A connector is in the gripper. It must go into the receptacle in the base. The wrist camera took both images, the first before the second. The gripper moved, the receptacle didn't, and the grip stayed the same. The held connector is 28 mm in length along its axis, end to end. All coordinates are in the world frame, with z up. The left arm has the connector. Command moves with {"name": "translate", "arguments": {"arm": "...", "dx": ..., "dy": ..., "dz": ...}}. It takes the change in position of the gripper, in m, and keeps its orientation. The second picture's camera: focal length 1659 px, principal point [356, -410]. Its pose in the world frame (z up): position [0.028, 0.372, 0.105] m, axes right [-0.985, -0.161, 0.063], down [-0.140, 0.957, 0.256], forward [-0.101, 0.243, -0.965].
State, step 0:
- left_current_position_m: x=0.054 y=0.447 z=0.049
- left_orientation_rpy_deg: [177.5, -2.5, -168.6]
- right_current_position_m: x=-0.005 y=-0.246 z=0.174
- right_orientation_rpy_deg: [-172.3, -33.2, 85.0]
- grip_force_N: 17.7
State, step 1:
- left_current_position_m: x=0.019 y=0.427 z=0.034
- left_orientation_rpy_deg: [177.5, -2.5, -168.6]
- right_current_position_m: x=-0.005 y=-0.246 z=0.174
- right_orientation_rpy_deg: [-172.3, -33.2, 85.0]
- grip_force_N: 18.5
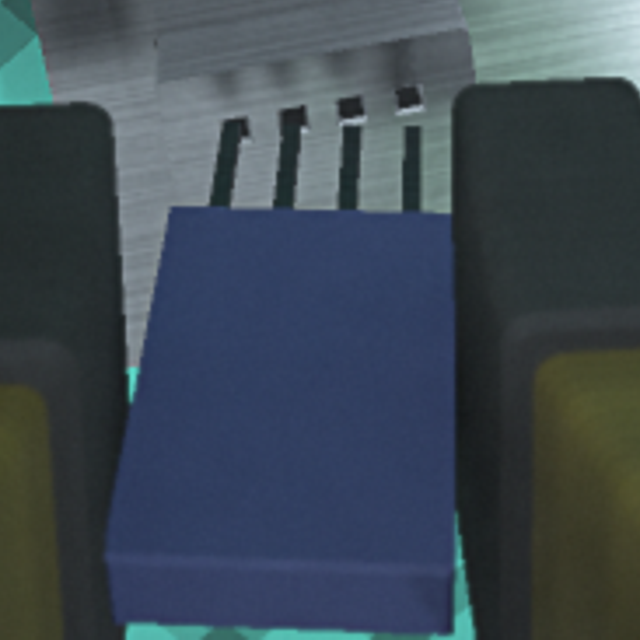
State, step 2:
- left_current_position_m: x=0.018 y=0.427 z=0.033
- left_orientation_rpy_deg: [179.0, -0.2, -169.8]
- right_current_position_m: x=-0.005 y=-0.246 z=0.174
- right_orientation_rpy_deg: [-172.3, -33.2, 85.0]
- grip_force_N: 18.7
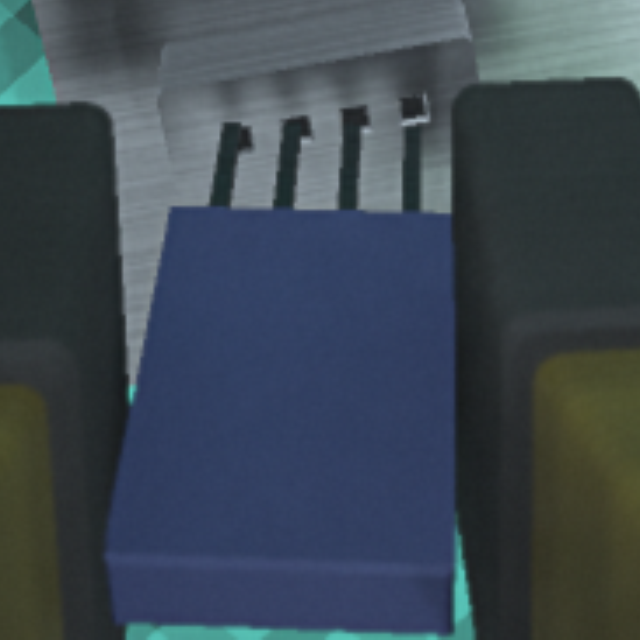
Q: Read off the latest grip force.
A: 18.7 N
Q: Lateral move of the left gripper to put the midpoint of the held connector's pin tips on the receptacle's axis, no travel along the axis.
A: {"name": "translate", "arguments": {"arm": "left", "dx": 0.000, "dy": 0.001, "dz": 0.000}}
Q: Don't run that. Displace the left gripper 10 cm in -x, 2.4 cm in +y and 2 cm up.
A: {"name": "translate", "arguments": {"arm": "left", "dx": -0.100, "dy": 0.024, "dz": 0.020}}
